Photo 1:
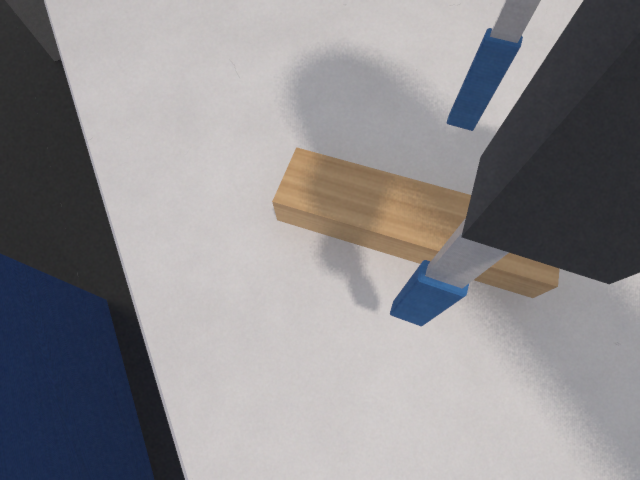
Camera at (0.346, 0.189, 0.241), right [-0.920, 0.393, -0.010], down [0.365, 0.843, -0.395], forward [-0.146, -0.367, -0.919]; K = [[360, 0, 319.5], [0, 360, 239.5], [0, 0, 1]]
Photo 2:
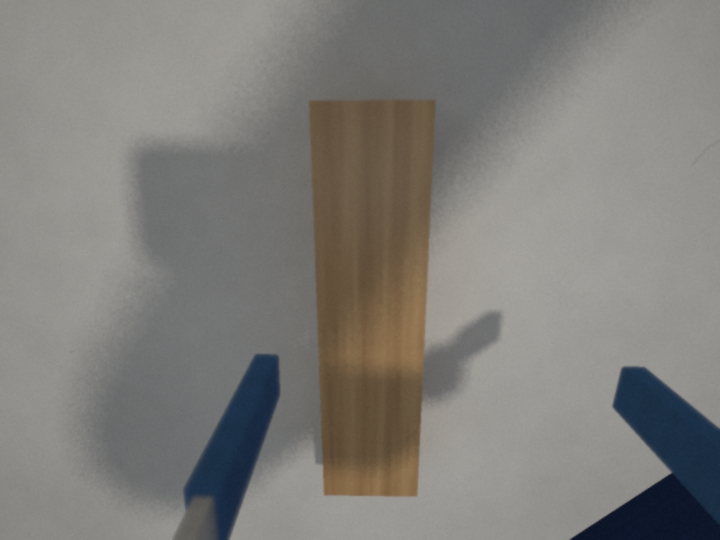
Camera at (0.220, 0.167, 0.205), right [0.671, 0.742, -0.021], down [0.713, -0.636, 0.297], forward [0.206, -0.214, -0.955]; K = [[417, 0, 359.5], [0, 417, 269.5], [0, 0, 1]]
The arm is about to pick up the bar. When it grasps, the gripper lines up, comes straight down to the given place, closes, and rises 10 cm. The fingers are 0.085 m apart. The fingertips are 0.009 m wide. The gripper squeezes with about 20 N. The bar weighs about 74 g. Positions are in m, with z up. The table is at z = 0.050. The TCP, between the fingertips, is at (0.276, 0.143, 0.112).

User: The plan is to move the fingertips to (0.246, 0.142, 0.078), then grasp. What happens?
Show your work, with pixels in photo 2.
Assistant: Open fingertips: (231, 255) and (499, 263)
Their height above the table: 0.028 m
Way in: clear.
Between the pads: nothing. They close 0.006 m short of it.
Answer: The fingers miss it, and close on air.
